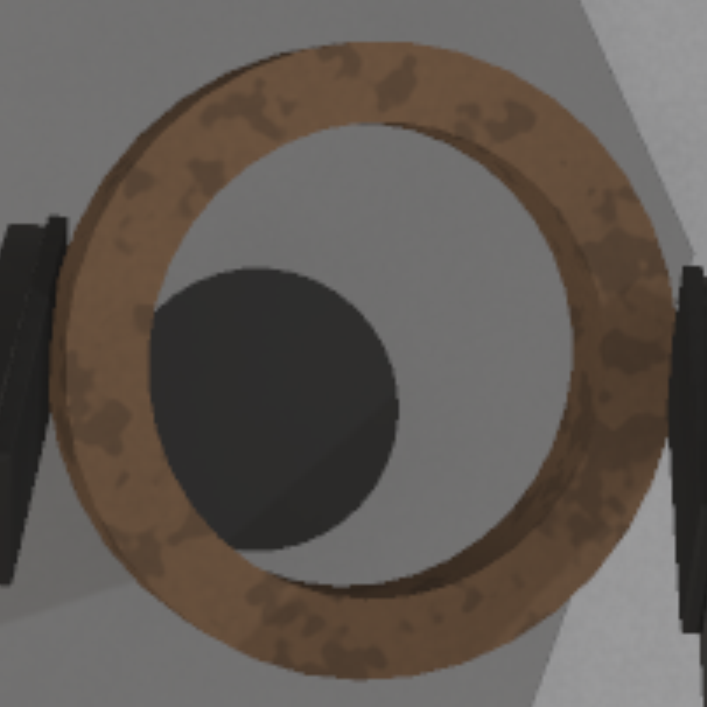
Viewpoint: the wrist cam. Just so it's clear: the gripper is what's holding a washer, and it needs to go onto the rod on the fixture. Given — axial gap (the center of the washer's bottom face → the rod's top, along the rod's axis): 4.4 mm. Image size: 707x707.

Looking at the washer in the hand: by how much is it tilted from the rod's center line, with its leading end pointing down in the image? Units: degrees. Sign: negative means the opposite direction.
-7

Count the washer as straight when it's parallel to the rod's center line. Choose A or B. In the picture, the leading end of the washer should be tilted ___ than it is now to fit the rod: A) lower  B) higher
A

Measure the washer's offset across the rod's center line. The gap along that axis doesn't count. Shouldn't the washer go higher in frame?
No

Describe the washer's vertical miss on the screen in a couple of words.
Too far up

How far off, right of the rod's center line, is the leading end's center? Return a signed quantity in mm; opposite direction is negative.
6.1

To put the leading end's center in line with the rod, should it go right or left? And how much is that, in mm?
Left, 6.1 mm

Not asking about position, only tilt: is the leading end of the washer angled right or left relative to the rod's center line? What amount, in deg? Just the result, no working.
Left, 10°

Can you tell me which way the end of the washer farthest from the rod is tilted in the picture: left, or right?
Right
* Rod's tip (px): [258, 408]
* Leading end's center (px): [355, 354]
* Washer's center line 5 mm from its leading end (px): [377, 359]
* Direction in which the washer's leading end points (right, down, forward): [-0.36, -0.01, 0.93]
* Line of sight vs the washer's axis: 17°
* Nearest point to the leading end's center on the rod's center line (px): [263, 405]
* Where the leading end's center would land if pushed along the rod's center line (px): [348, 358]
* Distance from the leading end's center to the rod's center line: 7.0 mm
